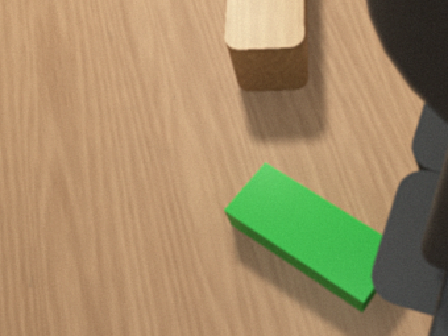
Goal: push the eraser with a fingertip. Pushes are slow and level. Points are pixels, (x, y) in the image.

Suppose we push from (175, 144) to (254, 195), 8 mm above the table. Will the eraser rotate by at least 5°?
No.
